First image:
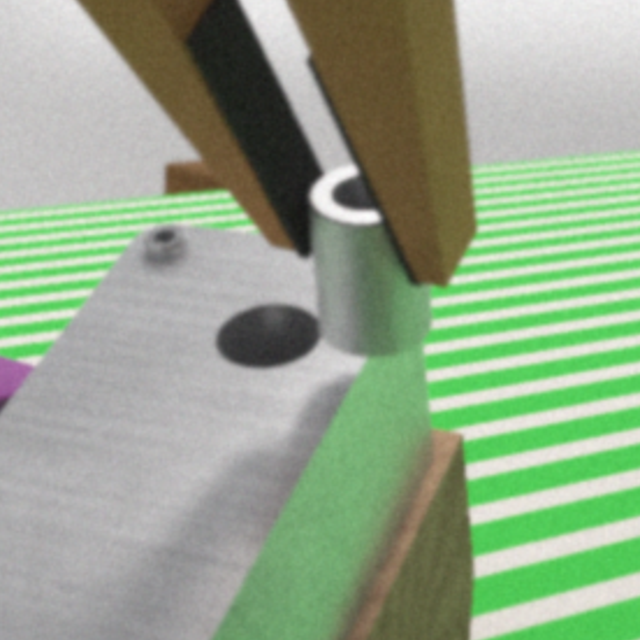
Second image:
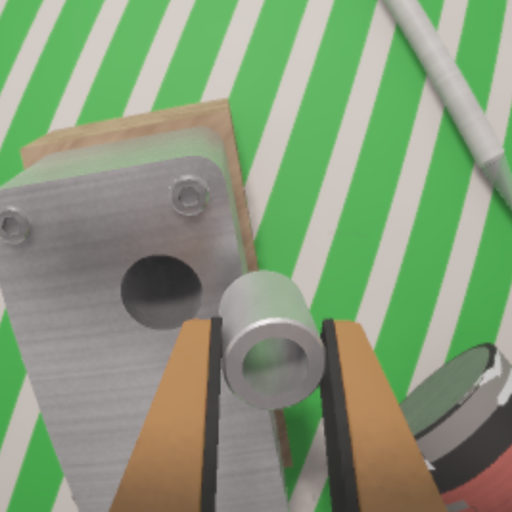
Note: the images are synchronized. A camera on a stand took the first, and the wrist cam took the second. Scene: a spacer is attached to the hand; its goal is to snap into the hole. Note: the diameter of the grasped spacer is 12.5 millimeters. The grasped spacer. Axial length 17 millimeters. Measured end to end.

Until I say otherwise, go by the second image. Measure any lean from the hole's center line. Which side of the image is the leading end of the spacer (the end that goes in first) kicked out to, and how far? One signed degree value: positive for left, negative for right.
1.7°

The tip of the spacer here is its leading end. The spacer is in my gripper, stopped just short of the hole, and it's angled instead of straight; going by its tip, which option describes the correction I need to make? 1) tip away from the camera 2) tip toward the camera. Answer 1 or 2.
2

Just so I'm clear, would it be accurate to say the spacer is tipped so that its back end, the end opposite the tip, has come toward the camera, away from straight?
Yes

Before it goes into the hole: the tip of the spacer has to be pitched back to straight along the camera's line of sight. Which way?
Toward the lens

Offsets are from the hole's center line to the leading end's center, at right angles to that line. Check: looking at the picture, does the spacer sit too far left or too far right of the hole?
Too far right
